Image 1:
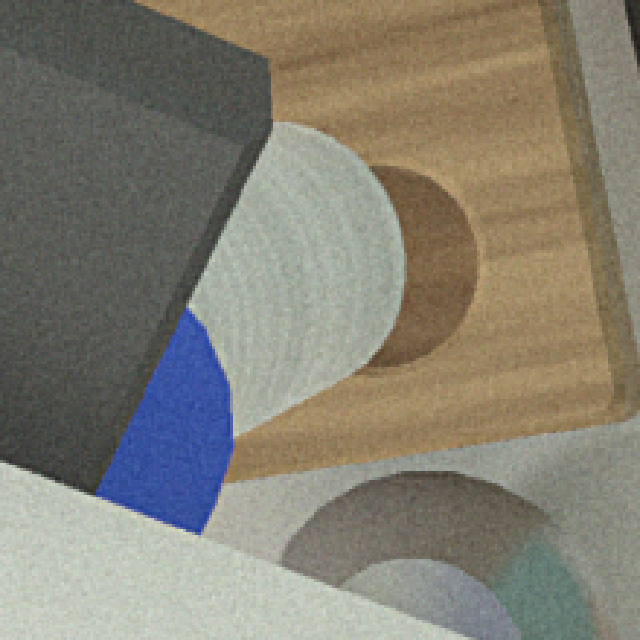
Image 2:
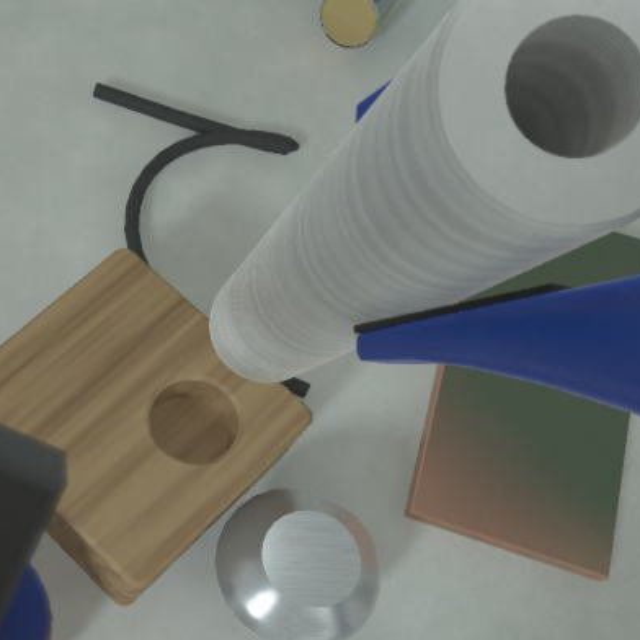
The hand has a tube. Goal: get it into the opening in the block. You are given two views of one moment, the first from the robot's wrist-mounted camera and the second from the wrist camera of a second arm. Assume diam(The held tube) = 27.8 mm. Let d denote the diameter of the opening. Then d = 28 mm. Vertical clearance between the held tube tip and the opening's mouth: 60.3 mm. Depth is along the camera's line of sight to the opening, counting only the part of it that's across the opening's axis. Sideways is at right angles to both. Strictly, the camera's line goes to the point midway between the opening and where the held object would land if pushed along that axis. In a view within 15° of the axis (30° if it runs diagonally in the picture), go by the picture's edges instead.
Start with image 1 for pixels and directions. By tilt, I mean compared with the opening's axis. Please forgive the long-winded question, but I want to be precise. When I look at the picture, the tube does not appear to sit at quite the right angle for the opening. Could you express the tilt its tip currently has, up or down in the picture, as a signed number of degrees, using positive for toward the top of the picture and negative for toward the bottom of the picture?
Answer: +13.8°
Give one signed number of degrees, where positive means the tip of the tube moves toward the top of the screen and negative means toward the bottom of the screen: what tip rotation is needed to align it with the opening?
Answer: -13.8
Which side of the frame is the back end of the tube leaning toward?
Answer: Left
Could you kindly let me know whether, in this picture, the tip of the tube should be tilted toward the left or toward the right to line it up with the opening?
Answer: The tip should be tilted toward the left.
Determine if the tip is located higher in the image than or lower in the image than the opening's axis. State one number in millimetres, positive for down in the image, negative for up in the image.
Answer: 4
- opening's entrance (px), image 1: [375, 264]
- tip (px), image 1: [279, 256]
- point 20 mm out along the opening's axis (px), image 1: [340, 252]
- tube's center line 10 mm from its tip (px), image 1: [232, 273]
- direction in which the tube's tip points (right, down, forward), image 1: [0.48, -0.11, 0.87]
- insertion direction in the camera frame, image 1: [0.30, 0.14, 0.94]
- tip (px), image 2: [268, 323]
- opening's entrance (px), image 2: [195, 418]
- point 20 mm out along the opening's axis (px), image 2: [209, 391]
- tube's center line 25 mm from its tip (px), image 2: [301, 298]
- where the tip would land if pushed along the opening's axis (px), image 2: [211, 423]
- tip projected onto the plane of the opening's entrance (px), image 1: [399, 293]
